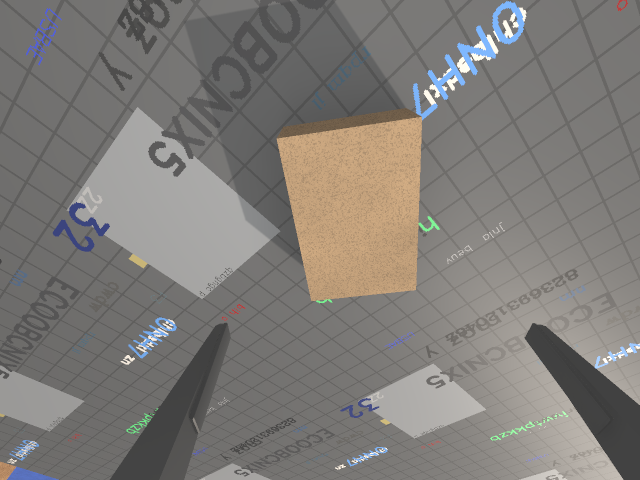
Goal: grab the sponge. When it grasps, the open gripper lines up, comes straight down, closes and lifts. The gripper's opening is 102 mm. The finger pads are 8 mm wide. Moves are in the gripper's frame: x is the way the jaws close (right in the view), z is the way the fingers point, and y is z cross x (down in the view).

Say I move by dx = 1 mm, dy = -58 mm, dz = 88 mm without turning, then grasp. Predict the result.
It slips out as the fingers close.

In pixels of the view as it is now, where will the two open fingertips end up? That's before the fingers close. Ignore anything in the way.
[260, 109] and [466, 109]

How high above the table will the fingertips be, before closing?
11 mm

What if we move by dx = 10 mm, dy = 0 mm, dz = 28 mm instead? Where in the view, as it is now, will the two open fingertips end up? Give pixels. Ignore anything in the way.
[270, 278] and [511, 278]

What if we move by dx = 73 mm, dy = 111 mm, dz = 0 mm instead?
[398, 472] and [587, 473]

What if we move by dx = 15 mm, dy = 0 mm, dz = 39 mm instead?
[284, 262] and [508, 262]
